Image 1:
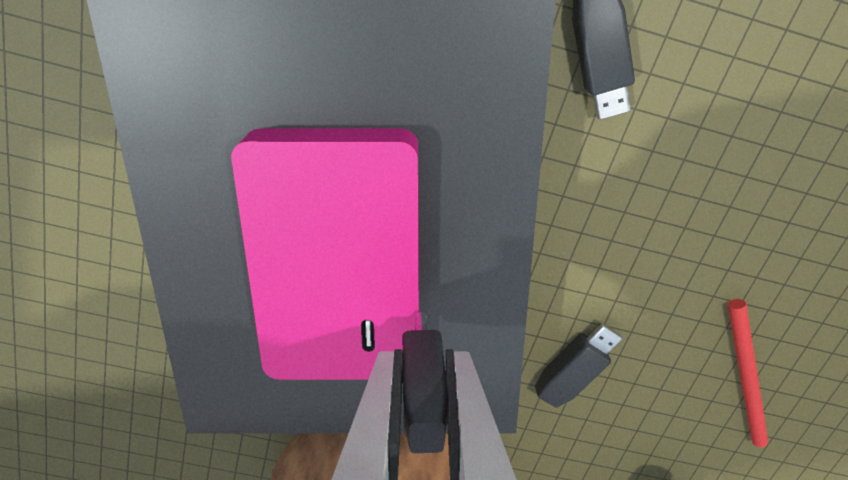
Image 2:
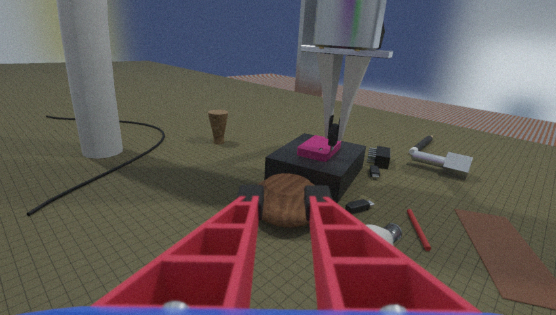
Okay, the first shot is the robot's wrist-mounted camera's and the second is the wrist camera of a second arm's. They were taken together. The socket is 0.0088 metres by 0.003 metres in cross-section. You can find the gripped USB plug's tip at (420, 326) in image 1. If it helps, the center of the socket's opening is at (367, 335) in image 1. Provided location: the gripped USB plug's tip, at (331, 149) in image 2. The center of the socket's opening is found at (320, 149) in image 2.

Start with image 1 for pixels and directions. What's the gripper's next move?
Swing the gripped USB plug's back end 2.9 degrees left and 6.0 degrees toward the camera, pivoting on its tip. Shift the gripped USB plug 11.4 mm left and 4.0 mm away from the camera. Then push it straight in.
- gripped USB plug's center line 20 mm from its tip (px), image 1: (424, 394)
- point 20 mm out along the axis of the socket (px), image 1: (359, 396)
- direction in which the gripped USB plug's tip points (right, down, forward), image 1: [-0.04, -0.54, 0.84]
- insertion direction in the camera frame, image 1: [0.00, -0.44, 0.90]
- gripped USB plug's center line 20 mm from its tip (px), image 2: (333, 133)
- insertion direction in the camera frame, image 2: [-0.05, 0.92, 0.38]
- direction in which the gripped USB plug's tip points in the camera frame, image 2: [-0.04, 0.87, 0.49]
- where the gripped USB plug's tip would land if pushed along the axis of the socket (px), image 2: (331, 150)
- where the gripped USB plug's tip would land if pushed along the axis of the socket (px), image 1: (420, 324)
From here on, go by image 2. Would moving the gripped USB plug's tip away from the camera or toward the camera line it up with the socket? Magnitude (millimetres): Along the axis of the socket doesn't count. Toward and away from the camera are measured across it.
away, 0.6 mm
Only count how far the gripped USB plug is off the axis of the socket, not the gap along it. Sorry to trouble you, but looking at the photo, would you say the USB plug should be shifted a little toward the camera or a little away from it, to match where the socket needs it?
away
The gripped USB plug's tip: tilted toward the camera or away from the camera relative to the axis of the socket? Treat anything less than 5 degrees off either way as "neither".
away
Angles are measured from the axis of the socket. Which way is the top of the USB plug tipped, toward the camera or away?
toward
